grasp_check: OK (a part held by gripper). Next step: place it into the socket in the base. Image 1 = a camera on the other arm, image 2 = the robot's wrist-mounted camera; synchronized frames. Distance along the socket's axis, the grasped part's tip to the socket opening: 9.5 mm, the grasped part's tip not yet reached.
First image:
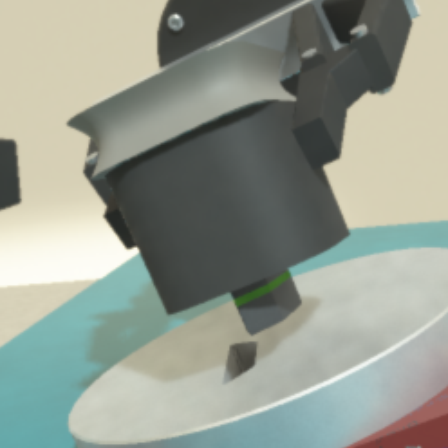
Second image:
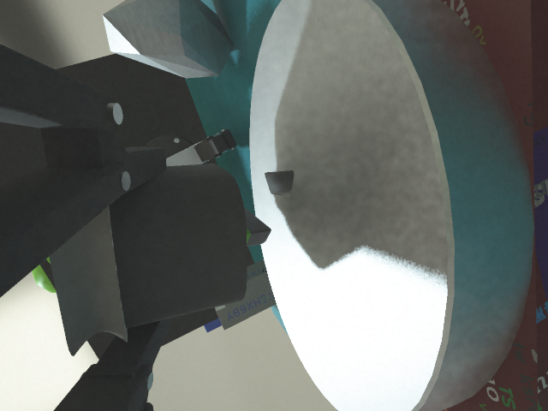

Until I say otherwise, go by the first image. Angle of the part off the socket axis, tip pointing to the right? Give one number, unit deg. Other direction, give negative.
1
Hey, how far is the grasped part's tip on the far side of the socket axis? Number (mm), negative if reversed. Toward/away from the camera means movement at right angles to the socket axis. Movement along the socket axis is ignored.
-10.5
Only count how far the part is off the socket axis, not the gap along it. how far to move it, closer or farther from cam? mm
farther, 10.5 mm
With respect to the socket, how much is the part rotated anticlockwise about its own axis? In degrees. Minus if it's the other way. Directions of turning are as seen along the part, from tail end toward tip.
-12
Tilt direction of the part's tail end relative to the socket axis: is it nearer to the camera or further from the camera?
further
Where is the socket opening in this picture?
(241, 358)
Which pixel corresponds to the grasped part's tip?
(280, 316)
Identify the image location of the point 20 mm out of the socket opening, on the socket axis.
(214, 294)
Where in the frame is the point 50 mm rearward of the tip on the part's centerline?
(205, 140)
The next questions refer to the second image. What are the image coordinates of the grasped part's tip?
(254, 224)
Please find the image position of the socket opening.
(278, 183)
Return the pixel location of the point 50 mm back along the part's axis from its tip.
(119, 243)
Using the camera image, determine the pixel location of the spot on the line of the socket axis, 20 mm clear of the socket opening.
(226, 189)
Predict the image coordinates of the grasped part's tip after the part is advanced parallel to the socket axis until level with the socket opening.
(276, 220)
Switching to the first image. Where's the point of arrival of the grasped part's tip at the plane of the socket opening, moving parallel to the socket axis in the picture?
(293, 348)
